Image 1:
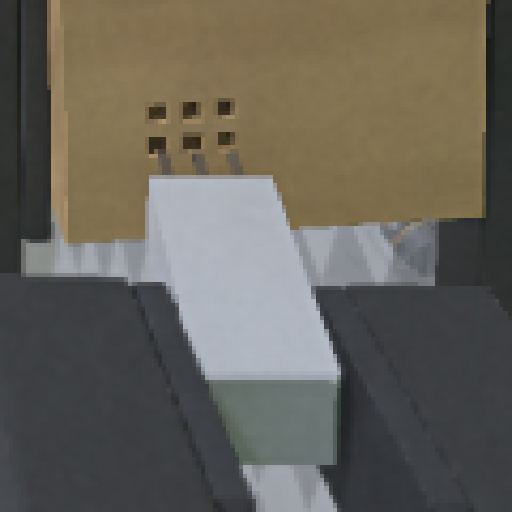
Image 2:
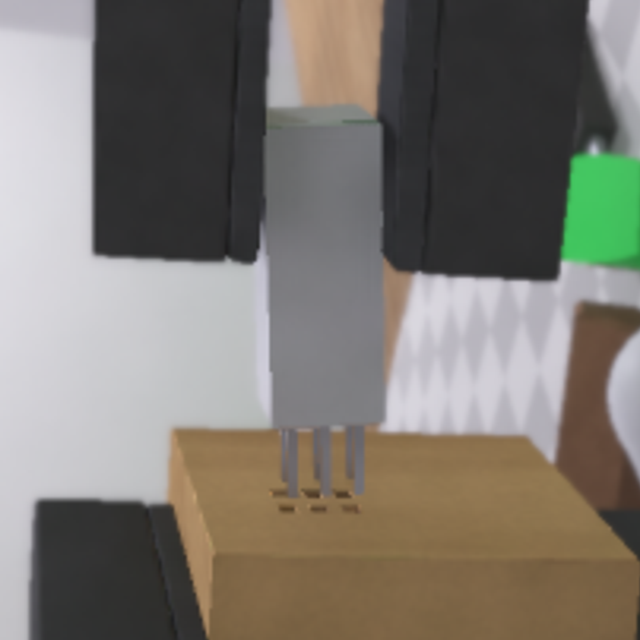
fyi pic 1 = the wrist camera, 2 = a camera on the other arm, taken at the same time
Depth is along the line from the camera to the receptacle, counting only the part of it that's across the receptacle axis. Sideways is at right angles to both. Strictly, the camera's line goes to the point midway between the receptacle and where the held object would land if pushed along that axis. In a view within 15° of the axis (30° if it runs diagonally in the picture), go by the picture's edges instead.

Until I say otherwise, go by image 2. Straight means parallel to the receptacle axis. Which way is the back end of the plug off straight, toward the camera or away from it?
Toward the camera, by 1.9°.
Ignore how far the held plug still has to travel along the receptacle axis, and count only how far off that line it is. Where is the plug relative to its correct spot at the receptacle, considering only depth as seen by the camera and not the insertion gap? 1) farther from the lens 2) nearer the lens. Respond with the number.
2
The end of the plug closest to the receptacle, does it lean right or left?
It leans right.
